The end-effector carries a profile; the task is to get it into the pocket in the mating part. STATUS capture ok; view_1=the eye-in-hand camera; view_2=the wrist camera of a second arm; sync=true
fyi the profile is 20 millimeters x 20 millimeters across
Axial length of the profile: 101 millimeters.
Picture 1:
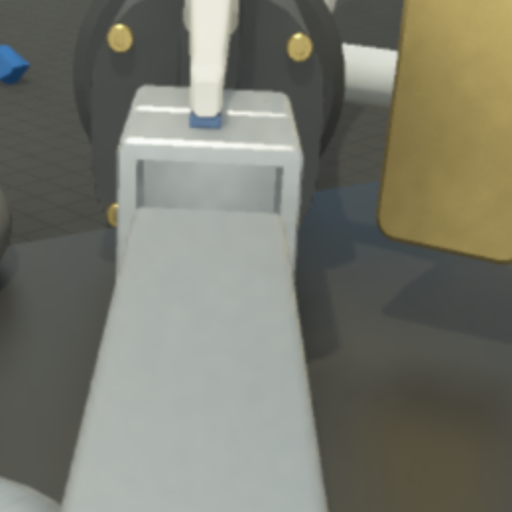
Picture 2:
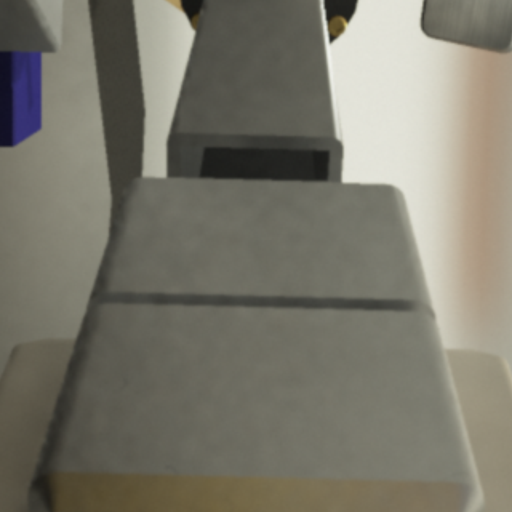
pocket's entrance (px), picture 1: (207, 234)
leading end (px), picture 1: (205, 283)
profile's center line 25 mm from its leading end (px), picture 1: (202, 354)
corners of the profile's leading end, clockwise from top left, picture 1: (132, 206), (285, 214), (275, 356), (130, 349)
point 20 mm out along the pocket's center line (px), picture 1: (205, 278)
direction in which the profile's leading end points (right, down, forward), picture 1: [-0.01, -0.46, 0.89]
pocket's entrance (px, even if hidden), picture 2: (261, 299)
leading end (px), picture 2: (253, 215)
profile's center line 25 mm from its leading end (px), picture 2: (257, 133)
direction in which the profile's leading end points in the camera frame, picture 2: [-0.01, 0.46, -0.89]
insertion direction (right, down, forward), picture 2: [-0.01, 0.46, -0.89]
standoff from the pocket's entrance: 18.4 mm
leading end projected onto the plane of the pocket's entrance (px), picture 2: (249, 298)
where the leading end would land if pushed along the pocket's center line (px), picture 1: (207, 242)
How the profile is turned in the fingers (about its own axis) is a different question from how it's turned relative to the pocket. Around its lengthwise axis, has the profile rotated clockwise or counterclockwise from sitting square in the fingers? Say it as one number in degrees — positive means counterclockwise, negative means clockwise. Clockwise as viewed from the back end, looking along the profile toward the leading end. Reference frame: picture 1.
0.0
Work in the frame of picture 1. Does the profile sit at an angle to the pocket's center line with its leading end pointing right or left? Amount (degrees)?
right, 0.1°
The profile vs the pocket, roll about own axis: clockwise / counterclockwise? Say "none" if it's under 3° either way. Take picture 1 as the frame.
none
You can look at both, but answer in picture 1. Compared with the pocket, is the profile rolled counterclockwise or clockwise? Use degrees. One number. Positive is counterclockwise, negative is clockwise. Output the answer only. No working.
0.0
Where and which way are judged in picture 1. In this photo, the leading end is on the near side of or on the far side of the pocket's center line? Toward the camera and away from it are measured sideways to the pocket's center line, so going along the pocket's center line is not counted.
far side
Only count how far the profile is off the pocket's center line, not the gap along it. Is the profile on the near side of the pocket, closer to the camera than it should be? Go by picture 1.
No
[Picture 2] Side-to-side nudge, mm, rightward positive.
1.2 mm
